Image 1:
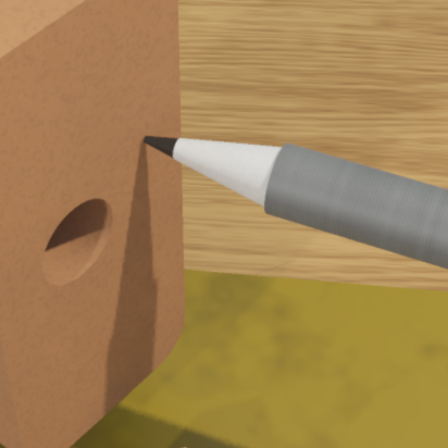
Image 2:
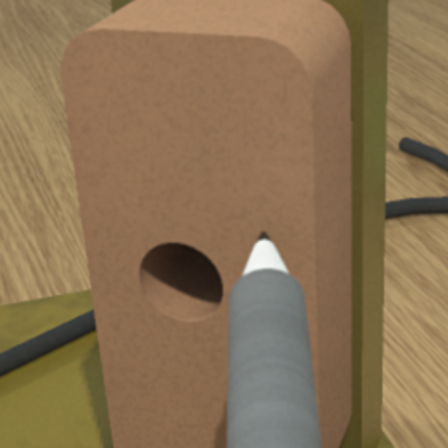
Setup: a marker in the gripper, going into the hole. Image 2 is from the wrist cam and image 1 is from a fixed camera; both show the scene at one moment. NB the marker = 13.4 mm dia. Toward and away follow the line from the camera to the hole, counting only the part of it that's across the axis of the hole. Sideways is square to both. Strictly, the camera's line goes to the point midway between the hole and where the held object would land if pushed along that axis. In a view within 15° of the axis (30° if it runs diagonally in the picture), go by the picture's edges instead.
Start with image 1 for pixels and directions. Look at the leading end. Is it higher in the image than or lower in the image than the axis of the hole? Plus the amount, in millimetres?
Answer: Higher, 22.9 mm
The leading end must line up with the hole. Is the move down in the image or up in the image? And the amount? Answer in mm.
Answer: Down, 22.9 mm
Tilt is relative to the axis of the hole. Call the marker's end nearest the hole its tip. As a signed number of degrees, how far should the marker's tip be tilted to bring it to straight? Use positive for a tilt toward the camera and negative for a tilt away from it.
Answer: -11°
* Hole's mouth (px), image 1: (78, 242)
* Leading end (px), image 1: (145, 139)
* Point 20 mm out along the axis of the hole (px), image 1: (157, 296)
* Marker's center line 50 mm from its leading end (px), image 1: (403, 216)
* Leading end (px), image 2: (263, 234)
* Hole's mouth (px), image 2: (180, 282)
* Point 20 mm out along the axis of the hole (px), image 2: (143, 331)
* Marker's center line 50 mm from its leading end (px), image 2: (270, 378)
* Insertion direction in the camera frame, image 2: [0.27, -0.49, 0.83]
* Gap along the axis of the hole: 0.4 mm
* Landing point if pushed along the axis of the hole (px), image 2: (264, 233)
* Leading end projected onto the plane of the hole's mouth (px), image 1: (143, 138)
